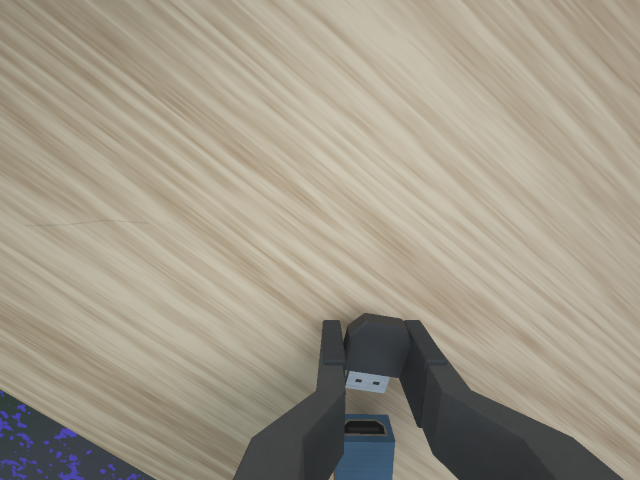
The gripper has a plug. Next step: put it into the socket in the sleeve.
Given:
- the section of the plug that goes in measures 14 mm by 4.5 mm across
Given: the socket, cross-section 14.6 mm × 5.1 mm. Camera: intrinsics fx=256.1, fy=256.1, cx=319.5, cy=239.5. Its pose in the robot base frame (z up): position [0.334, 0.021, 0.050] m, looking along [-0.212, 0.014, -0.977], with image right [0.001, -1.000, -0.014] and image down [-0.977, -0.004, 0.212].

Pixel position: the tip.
[363, 385]

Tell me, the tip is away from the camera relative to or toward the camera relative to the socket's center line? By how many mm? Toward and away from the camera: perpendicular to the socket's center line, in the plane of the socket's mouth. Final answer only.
Away, 0.5 mm

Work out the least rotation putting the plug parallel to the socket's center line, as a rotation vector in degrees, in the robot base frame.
[0, 7, 10]

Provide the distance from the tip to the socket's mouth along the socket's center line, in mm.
17.4 mm

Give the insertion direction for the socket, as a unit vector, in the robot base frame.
[-1.00, 0.00, 0.00]

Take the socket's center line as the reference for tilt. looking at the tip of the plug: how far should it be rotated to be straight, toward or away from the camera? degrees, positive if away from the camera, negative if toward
-5°

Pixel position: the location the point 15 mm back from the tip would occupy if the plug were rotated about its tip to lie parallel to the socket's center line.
[365, 348]

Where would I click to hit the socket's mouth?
[363, 427]

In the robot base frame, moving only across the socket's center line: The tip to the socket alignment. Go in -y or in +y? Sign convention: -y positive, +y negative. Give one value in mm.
0.6

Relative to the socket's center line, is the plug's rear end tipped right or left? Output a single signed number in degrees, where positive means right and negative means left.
11

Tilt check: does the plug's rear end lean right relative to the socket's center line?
Yes

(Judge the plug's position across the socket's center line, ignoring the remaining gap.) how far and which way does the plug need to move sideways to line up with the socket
0.7 mm right

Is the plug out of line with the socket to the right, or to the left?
left

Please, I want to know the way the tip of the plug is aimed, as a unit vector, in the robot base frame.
[-0.98, 0.18, -0.12]
